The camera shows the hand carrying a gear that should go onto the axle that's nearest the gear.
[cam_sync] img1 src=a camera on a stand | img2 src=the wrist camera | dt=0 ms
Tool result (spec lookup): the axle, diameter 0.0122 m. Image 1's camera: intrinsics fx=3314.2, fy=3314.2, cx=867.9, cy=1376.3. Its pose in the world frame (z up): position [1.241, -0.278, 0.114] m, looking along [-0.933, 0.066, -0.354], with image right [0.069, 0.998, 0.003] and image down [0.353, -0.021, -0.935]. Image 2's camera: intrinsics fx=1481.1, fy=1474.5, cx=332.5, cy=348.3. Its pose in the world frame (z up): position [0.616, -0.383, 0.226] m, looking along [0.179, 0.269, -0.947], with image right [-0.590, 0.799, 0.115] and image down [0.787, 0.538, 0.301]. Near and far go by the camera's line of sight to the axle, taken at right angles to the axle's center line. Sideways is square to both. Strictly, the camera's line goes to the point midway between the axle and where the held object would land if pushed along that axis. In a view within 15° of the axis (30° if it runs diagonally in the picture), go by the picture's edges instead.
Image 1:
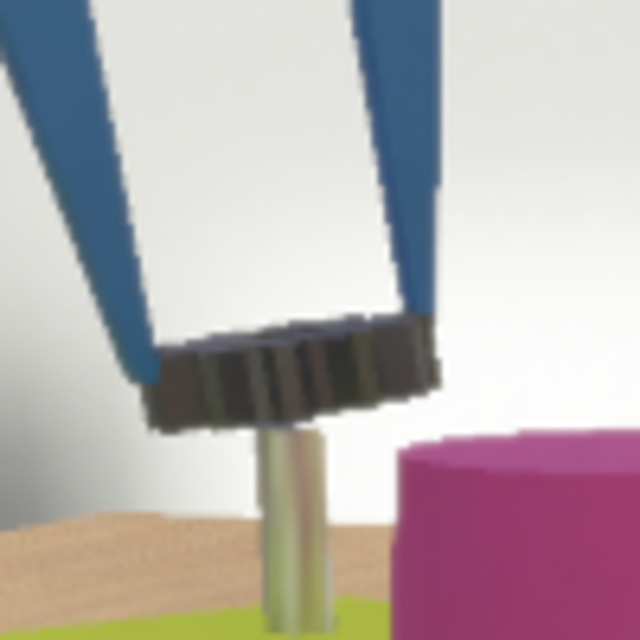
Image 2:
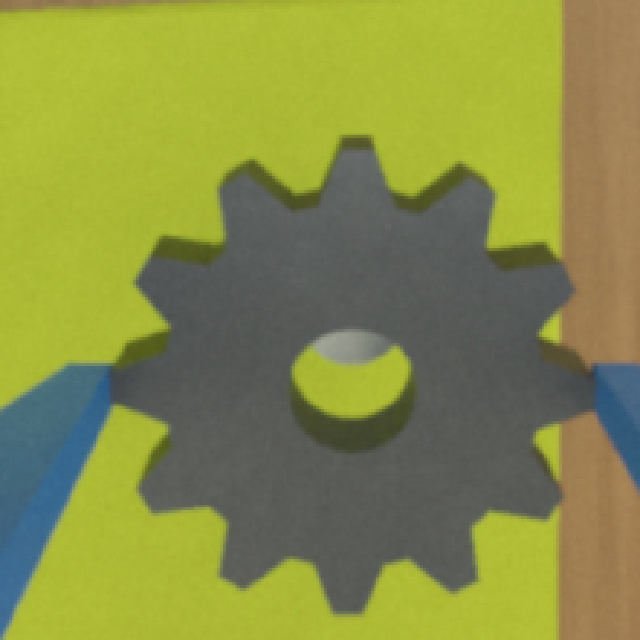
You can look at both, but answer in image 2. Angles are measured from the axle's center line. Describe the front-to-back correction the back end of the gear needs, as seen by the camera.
Leaning away from the camera

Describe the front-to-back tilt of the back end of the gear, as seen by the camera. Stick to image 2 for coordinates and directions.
Leaning toward the camera

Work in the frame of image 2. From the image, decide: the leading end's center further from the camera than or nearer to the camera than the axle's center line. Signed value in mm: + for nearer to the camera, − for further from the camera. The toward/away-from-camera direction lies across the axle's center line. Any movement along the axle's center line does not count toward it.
-4
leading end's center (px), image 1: [296, 409]
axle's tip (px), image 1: [288, 427]
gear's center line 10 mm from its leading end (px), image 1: [286, 349]
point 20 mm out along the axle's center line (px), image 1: [281, 306]
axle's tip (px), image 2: [354, 314]
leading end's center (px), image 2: [351, 360]
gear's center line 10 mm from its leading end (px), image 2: [352, 385]
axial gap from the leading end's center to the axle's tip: 3 mm
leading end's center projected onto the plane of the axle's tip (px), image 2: [347, 351]
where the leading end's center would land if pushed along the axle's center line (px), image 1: [298, 429]
